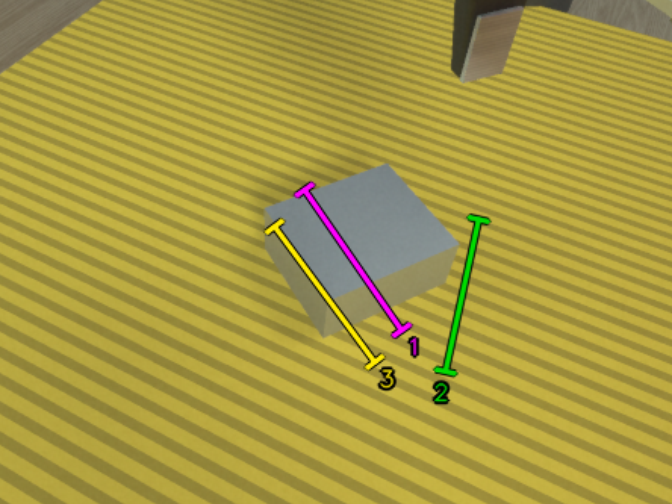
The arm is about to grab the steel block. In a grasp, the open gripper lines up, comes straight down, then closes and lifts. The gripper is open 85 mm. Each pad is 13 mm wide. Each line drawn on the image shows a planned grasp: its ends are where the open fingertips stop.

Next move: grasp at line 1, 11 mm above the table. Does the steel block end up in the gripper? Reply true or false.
true
